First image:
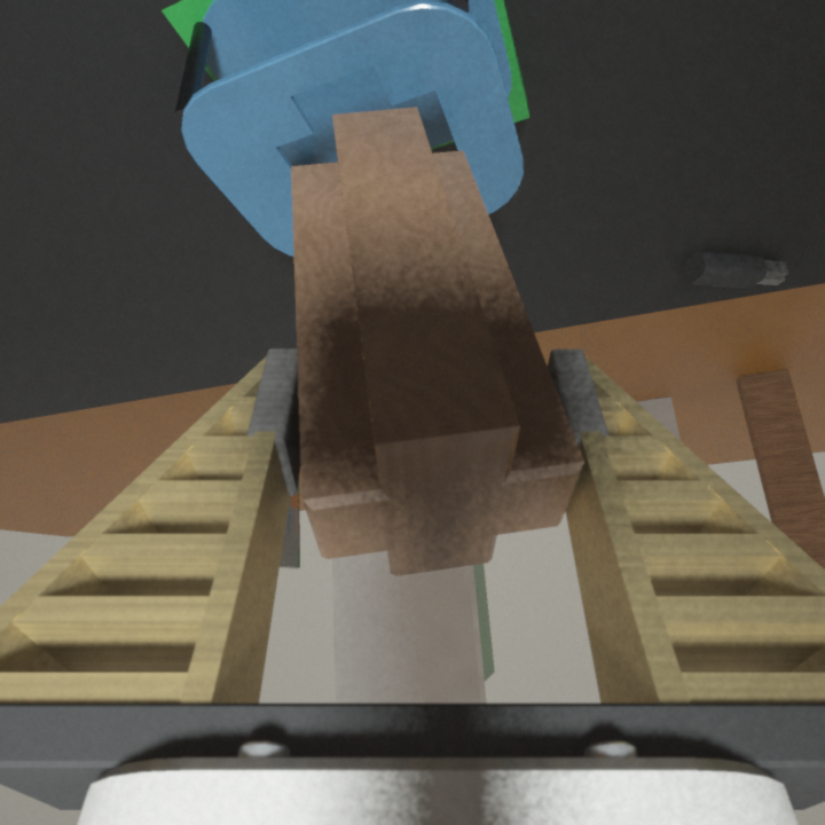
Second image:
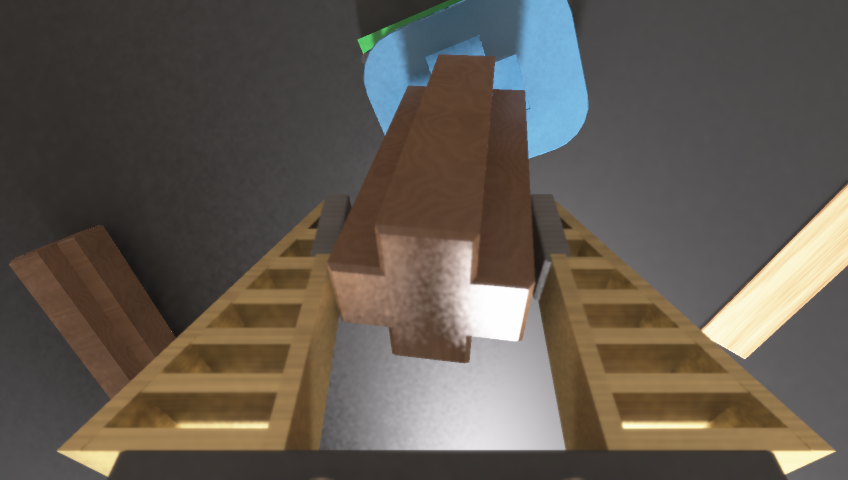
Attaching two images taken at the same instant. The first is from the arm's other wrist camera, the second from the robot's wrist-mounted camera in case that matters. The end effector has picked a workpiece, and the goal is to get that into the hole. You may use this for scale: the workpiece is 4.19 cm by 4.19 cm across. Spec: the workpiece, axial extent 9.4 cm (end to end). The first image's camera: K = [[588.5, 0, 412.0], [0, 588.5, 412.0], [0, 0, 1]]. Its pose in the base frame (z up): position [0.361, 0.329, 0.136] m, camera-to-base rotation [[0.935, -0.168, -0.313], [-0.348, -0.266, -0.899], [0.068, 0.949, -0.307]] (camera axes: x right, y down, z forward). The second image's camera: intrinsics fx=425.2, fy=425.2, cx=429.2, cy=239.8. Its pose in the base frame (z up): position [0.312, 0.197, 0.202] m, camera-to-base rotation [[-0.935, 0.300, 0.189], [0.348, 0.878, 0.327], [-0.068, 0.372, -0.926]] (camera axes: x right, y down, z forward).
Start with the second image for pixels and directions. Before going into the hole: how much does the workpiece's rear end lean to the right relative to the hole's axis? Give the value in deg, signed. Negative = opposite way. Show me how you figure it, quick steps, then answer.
Tip at (464, 111)
50 mm back along its center line: (450, 188)
If it were straight, that would be at (474, 152)
The difference has a component of 22.2 px to the left
At about 3.58 px/mm, that's 22.2 / 3.58 = 6.2 mm
Its rear end leans asin(6.2 / 50) = 7° that way, so its tip points to the right
Answer: -7
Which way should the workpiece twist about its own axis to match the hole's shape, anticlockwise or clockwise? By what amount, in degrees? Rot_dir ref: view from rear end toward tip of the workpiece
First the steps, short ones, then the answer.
Across its tip, its midline runs from (412, 109) to (518, 114)
Matched to the hole, that would run from (416, 126) to (517, 95)
So it's rolled about 21° clockwise
Answer: 21° anticlockwise
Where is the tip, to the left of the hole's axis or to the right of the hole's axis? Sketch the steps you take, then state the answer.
Tip at (464, 111), hole at (469, 102)
Gap along the axis ≈ 14.5 mm
Pushed straight in, it lands at (463, 104)
Its miss has a component of 6.9 px to the left
Scale that way ≈ 2.48 px/mm
Offset = 6.9 / 2.48 = 2.8 mm
Answer: left
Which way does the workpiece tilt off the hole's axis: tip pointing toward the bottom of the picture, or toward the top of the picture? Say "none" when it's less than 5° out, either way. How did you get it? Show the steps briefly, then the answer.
Tip at (464, 111)
50 mm back along its center line: (450, 188)
If it were straight, that would be at (474, 152)
The difference has a component of 38.2 px toward the bottom of the picture
At about 3.41 px/mm, that's 38.2 / 3.41 = 11.2 mm
Its rear end leans asin(11.2 / 50) = 13° that way, so its tip points toward the top of the picture
Answer: up
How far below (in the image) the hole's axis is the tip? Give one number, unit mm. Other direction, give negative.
0.6
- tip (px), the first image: (380, 192)
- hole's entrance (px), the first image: (369, 153)
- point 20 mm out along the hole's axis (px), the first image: (369, 210)
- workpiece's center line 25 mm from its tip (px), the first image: (392, 252)
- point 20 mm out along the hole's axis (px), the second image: (473, 113)
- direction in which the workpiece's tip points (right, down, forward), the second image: [0.14, -0.66, 0.73]
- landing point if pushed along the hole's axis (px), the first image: (380, 151)
